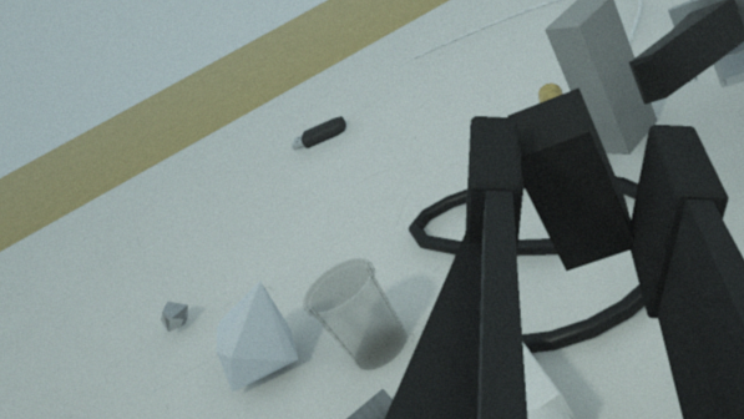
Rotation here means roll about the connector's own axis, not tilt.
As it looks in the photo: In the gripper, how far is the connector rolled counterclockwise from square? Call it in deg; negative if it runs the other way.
27
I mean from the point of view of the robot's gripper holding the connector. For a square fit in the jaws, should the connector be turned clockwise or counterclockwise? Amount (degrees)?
clockwise, 27 degrees
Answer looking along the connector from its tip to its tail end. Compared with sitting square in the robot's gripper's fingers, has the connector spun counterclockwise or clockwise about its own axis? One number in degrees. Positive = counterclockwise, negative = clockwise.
-27
